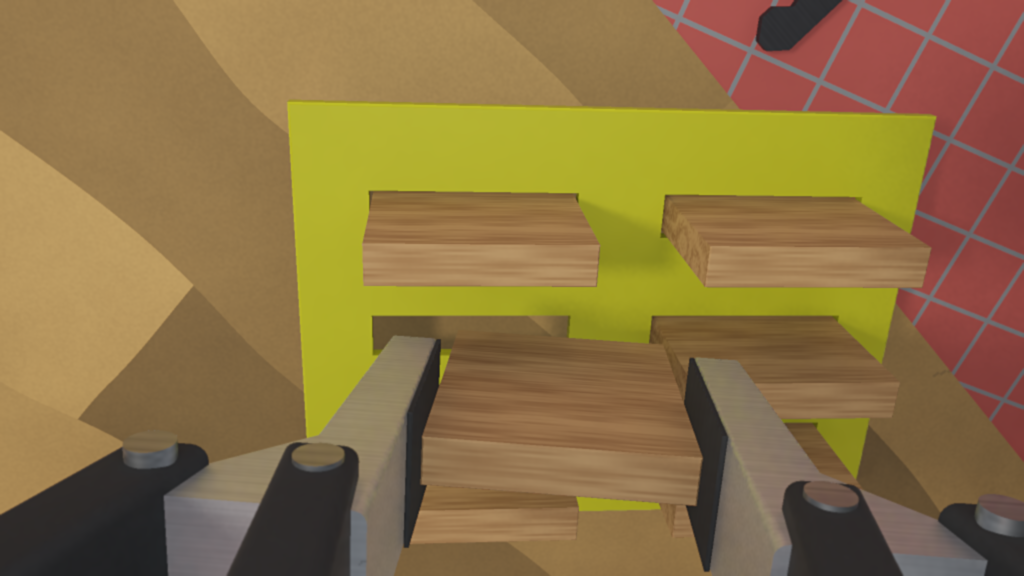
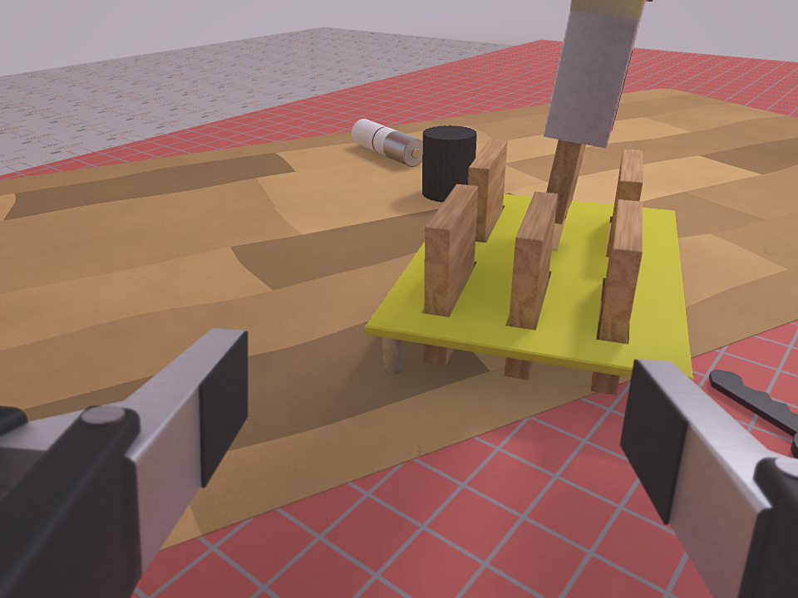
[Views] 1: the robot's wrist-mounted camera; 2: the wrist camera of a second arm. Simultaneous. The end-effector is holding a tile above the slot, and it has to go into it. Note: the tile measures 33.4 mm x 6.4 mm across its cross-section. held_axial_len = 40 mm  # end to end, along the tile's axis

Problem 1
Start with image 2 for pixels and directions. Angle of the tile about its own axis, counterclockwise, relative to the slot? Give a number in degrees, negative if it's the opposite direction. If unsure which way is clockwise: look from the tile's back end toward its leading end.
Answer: -1
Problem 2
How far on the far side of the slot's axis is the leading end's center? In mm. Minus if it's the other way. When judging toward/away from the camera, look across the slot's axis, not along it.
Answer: -14
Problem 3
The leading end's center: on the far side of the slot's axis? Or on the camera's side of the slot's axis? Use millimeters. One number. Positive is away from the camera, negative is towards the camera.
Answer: -14
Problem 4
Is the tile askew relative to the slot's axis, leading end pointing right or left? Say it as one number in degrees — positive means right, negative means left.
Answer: -7
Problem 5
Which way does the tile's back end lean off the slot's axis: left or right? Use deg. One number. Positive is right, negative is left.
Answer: 7
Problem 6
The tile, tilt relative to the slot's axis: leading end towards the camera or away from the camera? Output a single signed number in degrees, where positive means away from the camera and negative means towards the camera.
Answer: -7
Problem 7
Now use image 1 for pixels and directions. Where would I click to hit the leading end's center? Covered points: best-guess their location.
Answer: (558, 355)
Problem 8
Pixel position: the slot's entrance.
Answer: (471, 335)
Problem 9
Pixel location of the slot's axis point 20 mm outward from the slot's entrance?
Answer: (477, 390)
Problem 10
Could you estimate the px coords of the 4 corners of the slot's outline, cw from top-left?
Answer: (371, 315), (570, 315), (567, 354), (372, 355)
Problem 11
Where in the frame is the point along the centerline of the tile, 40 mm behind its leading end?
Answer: (559, 470)
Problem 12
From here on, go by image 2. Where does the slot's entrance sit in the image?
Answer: (551, 229)
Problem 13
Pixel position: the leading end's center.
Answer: (557, 210)
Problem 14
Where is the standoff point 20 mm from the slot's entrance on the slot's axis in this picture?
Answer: (557, 171)
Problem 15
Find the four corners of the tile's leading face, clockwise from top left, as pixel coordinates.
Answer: (553, 197), (572, 201), (561, 224), (539, 220)
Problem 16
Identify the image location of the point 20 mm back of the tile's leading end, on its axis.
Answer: (572, 145)
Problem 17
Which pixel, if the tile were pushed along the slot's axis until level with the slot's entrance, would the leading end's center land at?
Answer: (553, 246)
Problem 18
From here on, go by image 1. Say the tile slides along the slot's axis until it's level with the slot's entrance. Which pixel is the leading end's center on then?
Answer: (549, 324)
